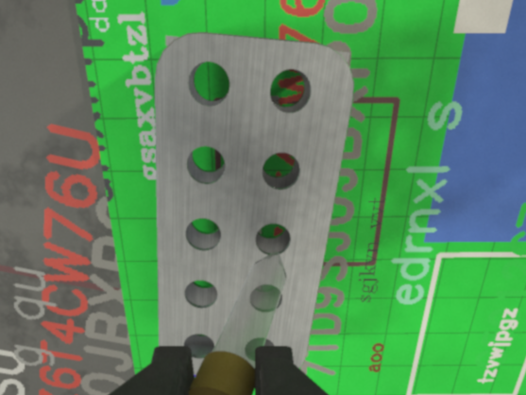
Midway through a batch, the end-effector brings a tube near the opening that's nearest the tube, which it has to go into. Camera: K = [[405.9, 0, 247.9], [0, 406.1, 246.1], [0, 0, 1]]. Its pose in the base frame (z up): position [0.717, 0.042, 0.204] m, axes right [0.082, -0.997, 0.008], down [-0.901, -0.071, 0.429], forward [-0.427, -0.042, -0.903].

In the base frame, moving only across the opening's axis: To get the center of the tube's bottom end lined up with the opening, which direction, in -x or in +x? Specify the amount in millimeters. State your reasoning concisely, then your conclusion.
Move right ≈ -0.3 mm, along [0.24, -0.97, 0.00]
Move away from the camera ≈ -3.4 mm, along [-0.97, -0.24, 0.00]
x: -0.3 × 0.24 + -3.4 × -0.97 = 3.2 mm
Final answer: 3.2 mm +x

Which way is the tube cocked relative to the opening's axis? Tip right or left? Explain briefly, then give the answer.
Tip at (276,255)
50 mm back along its center line: (237,352)
If it were straight, that would be at (288,334)
The difference has a component of 54.2 px left
At about 3.44 px/mm, that's 54.2 / 3.44 = 15.8 mm
Its rear end leans asin(15.8 / 50) = 18° that way, so its tip points right
Final answer: right

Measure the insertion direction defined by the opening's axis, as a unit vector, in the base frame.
[0.00, 0.00, -1.00]

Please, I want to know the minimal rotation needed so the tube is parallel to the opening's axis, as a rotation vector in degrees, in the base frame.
[16, 11, 0]

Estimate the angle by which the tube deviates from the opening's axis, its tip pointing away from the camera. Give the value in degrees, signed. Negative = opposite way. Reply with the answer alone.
-7

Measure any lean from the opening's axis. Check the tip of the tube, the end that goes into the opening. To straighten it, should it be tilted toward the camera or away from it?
Away from it

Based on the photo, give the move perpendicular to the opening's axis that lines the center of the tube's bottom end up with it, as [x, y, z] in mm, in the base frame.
[3.2, 1.1, 0.0]

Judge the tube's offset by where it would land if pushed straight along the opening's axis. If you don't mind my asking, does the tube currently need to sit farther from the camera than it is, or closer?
closer
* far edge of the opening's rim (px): (275,255)
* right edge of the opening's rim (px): (290,237)
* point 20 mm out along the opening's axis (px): (276,262)
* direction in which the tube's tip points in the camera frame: [0.28, -0.56, 0.78]
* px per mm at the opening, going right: 2.5
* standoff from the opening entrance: 7.6 mm
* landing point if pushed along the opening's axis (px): (274,247)
